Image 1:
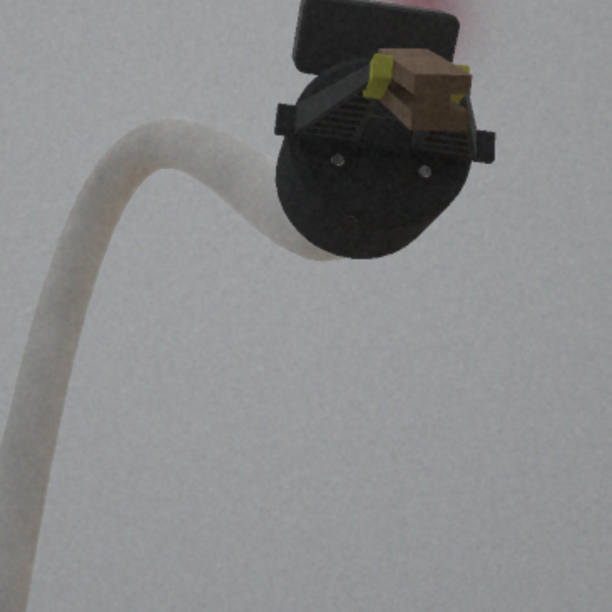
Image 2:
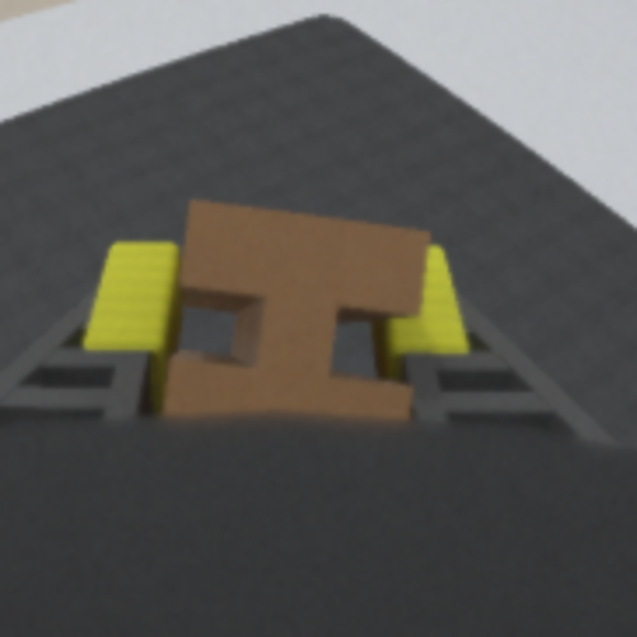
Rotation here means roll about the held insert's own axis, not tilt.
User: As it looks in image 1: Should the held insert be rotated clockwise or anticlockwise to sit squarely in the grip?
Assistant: Clockwise
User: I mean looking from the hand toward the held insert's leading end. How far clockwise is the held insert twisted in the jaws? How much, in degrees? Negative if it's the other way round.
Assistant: +6
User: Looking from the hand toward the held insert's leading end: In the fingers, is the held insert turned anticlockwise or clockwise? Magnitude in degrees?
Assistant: 6 degrees clockwise
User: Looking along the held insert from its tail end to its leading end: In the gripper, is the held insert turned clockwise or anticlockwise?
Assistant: Clockwise
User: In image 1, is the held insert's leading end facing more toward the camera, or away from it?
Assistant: Toward
